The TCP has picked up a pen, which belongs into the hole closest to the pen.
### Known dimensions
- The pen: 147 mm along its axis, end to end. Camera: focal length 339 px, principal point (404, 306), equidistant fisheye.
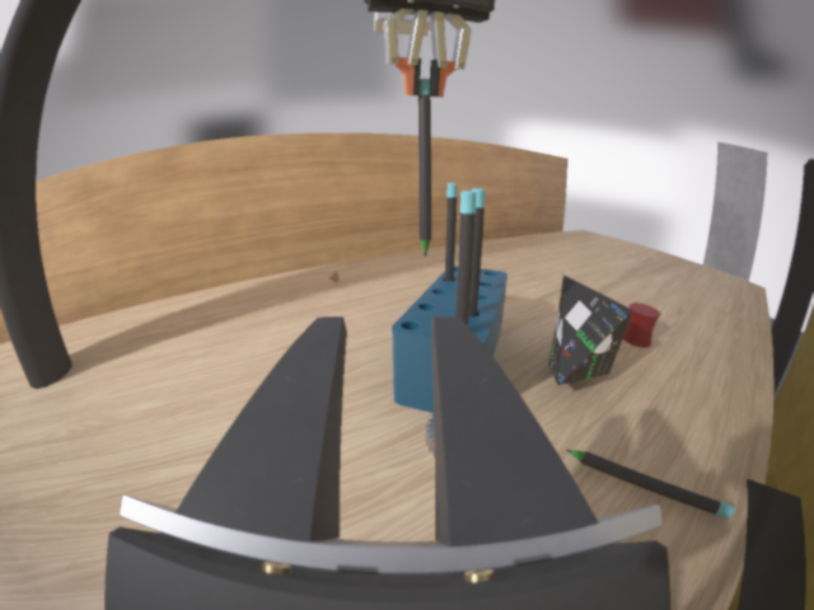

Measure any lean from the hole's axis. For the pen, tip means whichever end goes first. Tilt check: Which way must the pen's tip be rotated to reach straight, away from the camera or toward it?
The tip must be rotated 3° away from the camera.
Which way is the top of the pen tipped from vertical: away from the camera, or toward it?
away
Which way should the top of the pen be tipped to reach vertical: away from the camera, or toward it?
toward
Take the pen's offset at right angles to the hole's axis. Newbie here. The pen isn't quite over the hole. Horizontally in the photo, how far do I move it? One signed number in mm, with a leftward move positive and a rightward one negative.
-1.7 mm
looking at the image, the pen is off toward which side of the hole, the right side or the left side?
the left side
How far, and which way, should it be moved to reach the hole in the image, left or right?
1.7 mm right
